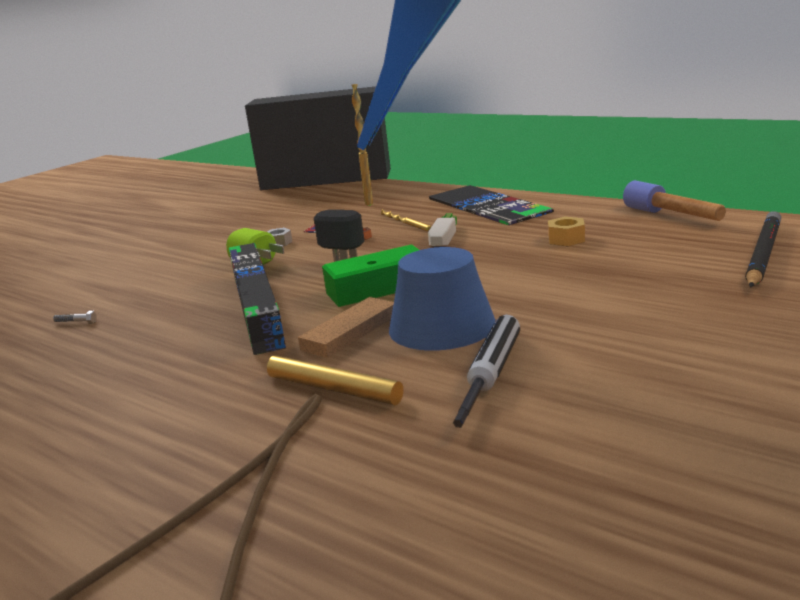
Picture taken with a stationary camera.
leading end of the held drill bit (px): (369, 204)
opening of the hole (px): (371, 262)
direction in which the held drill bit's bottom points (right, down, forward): [0.11, 0.93, 0.35]
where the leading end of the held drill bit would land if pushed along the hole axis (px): (376, 261)
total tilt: 2 deg
